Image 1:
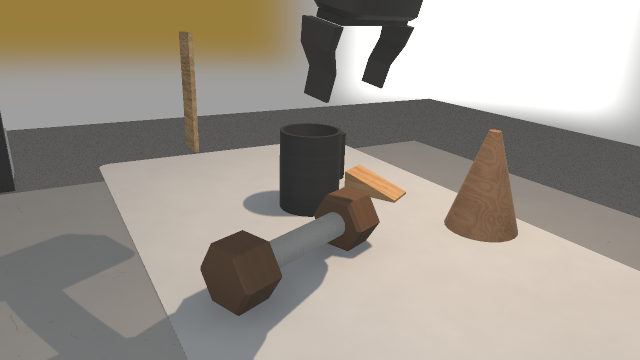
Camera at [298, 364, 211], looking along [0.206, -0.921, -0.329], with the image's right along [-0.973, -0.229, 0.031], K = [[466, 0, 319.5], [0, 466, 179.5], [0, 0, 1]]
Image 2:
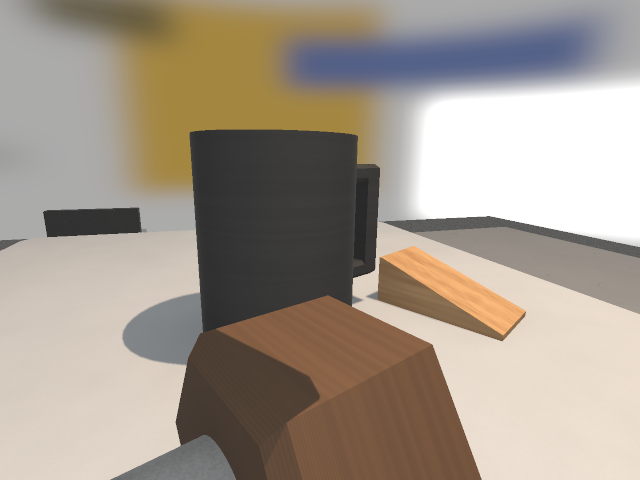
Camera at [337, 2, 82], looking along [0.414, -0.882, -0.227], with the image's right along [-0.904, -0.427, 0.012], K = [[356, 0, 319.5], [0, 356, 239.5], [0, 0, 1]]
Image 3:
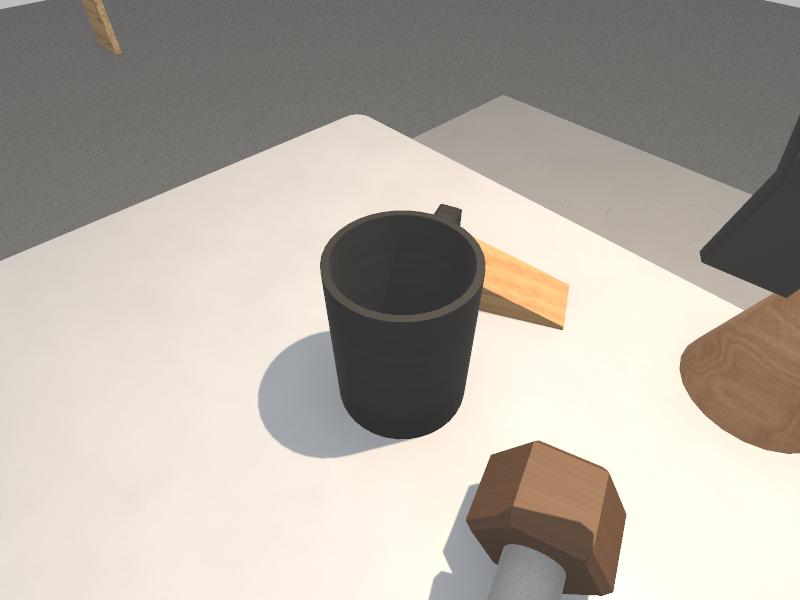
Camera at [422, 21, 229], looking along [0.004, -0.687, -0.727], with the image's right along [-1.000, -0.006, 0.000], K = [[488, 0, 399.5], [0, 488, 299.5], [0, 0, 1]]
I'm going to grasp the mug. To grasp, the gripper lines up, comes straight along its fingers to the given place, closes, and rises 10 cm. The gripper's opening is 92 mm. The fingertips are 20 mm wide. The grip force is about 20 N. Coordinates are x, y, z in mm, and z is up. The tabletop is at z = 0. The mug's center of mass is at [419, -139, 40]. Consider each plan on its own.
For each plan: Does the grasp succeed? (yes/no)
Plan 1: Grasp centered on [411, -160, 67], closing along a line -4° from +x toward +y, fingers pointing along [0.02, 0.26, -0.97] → yes
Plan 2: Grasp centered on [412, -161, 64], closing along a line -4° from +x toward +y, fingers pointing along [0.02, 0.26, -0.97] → yes
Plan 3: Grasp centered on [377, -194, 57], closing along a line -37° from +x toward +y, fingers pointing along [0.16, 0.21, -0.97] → no
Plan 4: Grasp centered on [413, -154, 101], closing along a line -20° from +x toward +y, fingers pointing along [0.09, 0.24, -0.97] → no
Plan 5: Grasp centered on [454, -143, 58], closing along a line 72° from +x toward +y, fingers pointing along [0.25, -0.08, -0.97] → no
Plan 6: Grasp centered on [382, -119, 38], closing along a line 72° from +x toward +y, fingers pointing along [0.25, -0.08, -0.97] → no
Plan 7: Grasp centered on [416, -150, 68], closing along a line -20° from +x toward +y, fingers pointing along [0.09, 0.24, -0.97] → yes
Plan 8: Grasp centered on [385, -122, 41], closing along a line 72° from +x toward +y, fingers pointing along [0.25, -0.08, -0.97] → no
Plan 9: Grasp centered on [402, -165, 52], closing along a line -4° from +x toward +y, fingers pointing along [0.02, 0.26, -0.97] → yes
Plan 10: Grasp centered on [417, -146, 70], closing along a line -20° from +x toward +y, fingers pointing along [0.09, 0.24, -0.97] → yes
